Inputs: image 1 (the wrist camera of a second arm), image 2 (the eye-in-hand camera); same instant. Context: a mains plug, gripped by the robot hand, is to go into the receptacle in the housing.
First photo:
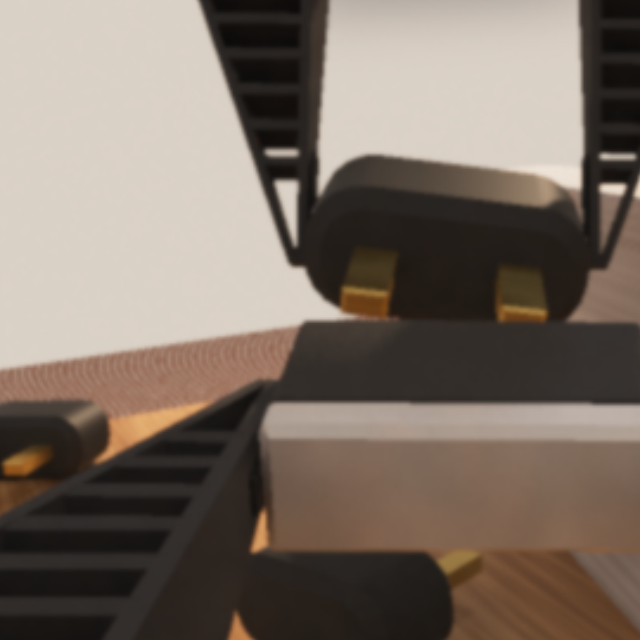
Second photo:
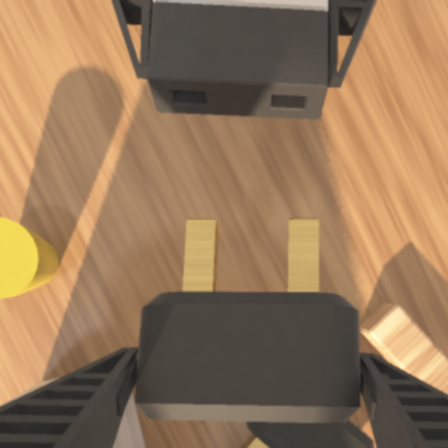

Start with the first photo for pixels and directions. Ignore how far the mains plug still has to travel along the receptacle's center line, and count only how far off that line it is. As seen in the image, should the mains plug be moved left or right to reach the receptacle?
Right

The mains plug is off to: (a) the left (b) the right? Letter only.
a
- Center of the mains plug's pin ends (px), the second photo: (253, 220)
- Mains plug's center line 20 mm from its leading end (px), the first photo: (447, 262)
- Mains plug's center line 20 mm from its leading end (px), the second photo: (250, 311)

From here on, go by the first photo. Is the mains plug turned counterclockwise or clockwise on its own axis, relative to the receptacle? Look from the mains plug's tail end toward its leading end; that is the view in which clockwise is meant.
Counterclockwise
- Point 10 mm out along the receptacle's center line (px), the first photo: (471, 336)
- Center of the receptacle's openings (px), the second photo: (238, 100)
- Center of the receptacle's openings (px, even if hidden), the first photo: (471, 374)
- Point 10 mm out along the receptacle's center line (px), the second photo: (237, 142)

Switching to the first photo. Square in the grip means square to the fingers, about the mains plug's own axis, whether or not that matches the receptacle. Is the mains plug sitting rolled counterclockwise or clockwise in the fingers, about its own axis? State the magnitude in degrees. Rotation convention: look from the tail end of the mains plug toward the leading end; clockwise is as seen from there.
6.6° counterclockwise
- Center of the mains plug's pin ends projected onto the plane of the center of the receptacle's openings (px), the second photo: (256, 111)
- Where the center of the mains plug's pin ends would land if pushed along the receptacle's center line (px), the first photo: (436, 405)
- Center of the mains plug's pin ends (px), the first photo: (443, 313)

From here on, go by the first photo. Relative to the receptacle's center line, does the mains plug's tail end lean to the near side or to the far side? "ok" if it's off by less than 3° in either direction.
ok

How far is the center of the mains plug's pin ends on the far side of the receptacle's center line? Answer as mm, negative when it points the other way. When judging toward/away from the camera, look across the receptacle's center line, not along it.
4.2

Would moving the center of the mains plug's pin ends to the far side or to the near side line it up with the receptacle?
Near side

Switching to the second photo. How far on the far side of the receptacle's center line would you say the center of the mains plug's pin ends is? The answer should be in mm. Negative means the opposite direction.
3.9

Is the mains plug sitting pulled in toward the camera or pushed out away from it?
Pushed out away from the camera, 3.9 mm.
